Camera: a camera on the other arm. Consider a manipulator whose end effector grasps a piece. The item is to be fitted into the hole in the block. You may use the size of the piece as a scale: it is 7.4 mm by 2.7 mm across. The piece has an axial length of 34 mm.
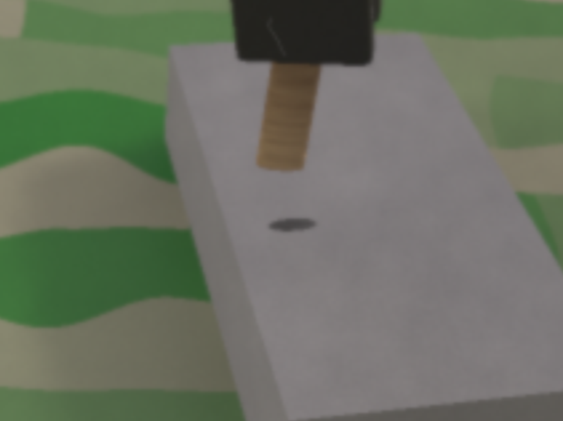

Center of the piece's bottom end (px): [279, 167]
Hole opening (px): [292, 224]
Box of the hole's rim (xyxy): [268, 218, 317, 231]
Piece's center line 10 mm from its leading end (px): [289, 109]
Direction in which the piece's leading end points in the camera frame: [-0.13, 0.85, 0.51]
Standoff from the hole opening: 10.4 mm
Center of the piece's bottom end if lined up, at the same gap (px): [298, 170]
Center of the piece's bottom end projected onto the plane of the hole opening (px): [273, 221]
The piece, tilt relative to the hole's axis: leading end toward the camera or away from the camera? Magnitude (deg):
5 degrees toward
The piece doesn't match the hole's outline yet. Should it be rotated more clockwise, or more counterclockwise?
It should be rotated more counterclockwise.
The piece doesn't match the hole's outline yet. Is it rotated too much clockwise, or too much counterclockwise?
It's rotated too much clockwise.
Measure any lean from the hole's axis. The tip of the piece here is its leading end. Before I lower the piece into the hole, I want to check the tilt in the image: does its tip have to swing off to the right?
Yes
